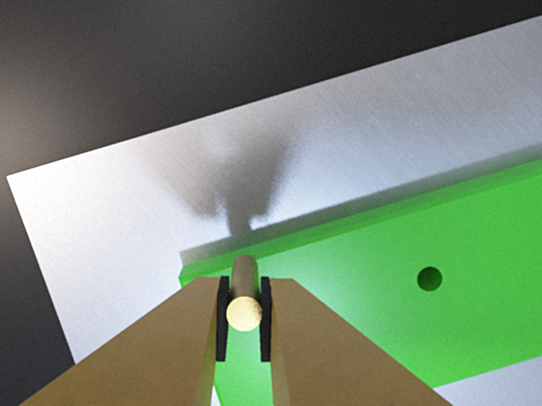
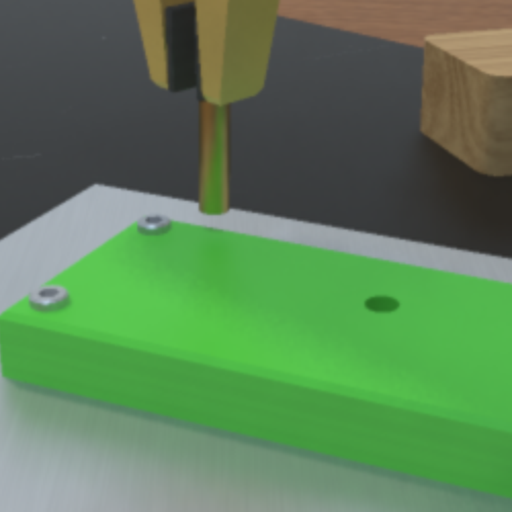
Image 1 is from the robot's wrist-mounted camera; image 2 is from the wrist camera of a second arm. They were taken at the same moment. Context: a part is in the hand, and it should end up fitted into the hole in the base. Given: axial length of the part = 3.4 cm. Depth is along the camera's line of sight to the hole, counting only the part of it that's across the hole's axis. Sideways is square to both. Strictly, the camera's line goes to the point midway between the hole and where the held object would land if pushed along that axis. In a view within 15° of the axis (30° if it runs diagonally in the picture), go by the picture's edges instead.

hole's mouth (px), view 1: (429, 279)
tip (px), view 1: (245, 267)
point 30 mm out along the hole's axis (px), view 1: (480, 325)
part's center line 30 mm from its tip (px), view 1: (244, 306)
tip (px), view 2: (213, 209)
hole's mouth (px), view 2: (382, 304)
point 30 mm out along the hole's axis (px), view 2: (388, 121)
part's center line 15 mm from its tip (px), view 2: (214, 127)
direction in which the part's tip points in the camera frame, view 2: [-0.07, 0.94, 0.34]
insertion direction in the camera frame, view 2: [-0.05, 0.93, 0.37]
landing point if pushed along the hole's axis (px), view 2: (214, 228)
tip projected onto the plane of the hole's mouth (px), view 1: (245, 263)

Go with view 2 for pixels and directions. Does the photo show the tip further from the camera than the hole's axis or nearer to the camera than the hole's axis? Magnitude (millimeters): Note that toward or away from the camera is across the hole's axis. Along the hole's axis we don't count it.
further, 29.0 mm

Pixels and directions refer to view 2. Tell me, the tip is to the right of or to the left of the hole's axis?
left

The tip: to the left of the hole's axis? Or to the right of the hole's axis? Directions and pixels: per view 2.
left

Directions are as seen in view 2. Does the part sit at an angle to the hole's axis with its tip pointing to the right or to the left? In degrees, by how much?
left, 1.5 degrees

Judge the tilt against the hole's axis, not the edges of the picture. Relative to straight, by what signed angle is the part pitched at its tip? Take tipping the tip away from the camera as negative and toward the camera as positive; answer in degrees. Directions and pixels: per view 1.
-1.8°

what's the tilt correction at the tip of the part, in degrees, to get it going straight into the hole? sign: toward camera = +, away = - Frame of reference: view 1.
+1.8°
